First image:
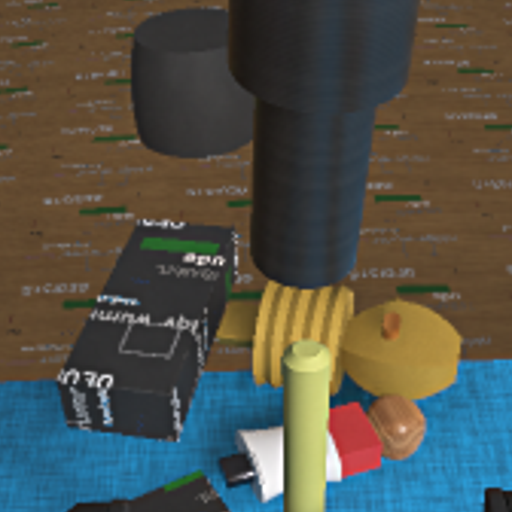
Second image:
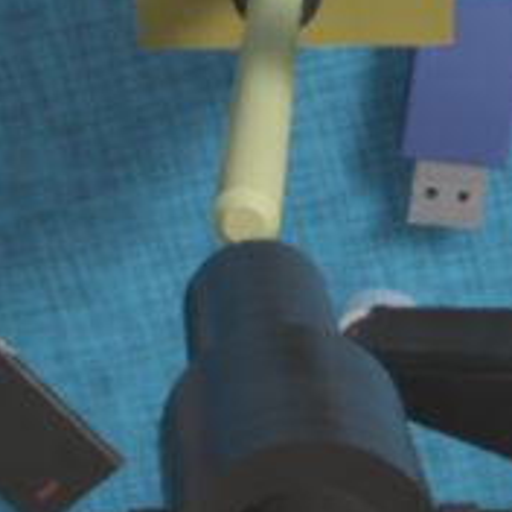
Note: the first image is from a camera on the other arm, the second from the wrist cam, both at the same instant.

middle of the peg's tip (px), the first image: (306, 348)
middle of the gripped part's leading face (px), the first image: (303, 252)
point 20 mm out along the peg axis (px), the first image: (308, 209)
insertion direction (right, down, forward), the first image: [0.03, 0.71, 0.70]
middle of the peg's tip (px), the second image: (243, 225)
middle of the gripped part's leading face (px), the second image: (256, 307)
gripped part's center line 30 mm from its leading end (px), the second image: (288, 475)
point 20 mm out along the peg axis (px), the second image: (228, 330)
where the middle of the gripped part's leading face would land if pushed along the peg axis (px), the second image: (266, 227)
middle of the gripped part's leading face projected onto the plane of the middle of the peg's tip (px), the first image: (302, 358)
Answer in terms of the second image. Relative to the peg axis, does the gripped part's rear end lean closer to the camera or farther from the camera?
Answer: closer
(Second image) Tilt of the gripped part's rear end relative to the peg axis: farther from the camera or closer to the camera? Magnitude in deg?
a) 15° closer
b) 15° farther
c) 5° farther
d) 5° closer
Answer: d
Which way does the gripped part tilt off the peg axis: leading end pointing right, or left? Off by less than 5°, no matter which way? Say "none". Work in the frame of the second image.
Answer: left
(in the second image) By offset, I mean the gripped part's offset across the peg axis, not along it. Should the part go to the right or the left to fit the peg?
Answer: It should go to the left.
